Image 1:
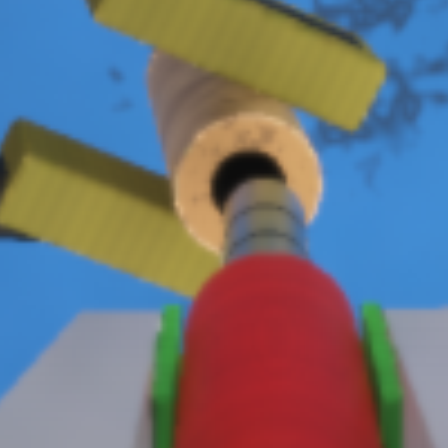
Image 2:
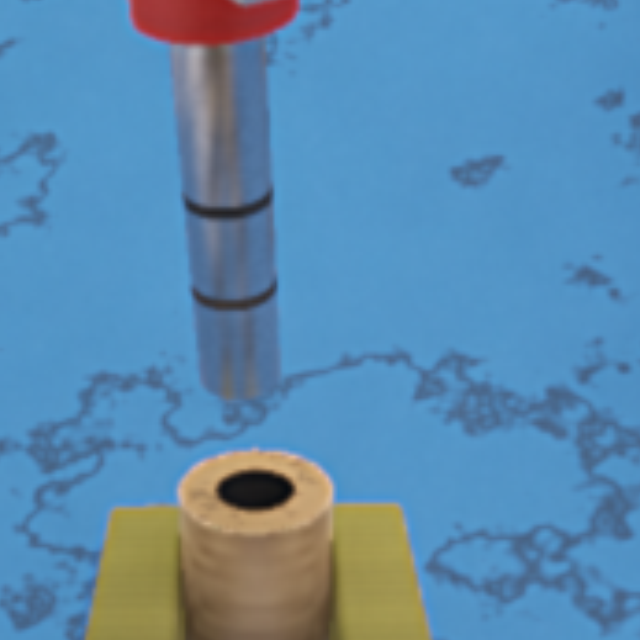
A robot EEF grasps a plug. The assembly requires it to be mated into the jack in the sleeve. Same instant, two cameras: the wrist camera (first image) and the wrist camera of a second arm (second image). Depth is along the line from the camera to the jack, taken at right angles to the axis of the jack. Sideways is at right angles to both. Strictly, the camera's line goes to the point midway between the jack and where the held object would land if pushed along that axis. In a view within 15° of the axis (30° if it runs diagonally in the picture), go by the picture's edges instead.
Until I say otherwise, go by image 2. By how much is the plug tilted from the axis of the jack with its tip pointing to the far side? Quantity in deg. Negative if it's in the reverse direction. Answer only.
9

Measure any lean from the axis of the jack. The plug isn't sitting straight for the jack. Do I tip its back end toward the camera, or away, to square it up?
Away

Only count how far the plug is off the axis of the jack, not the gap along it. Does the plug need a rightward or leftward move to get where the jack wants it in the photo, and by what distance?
Rightward, 1.0 mm

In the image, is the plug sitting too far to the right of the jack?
No

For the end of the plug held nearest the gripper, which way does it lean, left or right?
left
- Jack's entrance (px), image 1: [248, 186]
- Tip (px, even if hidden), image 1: [264, 215]
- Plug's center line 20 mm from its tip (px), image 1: [268, 290]
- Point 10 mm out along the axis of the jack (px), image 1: [264, 229]
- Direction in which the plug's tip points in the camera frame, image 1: [0.01, -0.01, 1.00]
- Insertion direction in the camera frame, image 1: [-0.11, -0.12, 0.99]
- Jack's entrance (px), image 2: [255, 490]
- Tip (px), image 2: [241, 384]
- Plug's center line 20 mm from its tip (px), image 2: [224, 152]
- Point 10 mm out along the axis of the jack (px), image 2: [254, 382]
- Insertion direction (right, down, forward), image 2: [0.02, 0.87, 0.50]
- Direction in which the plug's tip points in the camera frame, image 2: [0.06, 0.78, 0.63]
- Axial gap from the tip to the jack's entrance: 10.1 mm
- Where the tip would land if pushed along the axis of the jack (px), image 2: [243, 494]
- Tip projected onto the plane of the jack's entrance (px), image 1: [247, 173]
